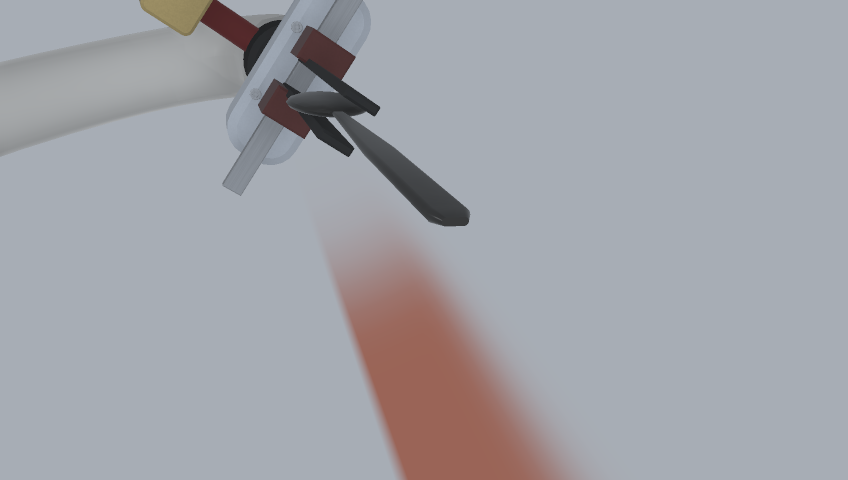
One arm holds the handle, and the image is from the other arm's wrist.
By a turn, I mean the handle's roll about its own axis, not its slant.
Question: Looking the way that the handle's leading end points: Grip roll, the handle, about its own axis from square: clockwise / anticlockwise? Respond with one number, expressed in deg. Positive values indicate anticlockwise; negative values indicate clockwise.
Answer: -32

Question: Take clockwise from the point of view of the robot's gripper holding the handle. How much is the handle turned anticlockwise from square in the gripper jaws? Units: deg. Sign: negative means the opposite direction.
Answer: -32

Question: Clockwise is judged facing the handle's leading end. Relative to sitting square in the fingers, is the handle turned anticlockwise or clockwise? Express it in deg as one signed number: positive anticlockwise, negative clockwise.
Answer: 32

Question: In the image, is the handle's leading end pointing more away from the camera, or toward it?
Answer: toward

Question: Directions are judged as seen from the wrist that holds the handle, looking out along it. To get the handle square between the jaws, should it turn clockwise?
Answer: no
